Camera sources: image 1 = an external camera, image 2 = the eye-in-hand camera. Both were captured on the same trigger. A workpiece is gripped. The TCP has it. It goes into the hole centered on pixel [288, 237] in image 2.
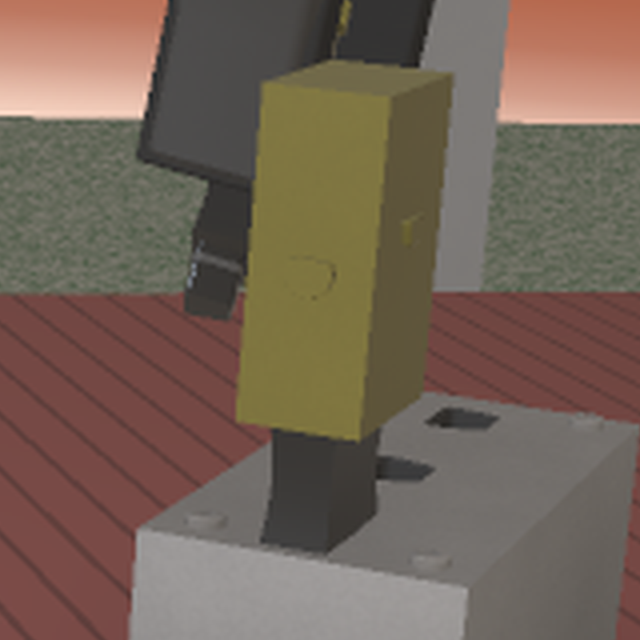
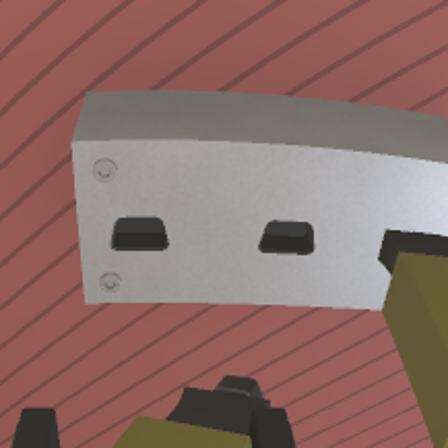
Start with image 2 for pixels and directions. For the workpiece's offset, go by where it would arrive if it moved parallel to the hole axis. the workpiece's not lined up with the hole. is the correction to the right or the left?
to the right
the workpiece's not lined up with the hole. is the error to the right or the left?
to the left
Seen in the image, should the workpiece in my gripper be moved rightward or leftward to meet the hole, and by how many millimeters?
Rightward, 14.9 mm
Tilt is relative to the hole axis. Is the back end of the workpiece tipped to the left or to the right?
left
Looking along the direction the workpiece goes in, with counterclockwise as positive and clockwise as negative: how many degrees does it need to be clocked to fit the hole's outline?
-17°
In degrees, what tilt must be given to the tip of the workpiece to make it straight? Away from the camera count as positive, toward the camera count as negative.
-10°
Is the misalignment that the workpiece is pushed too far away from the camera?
Yes
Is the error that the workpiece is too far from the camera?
Yes
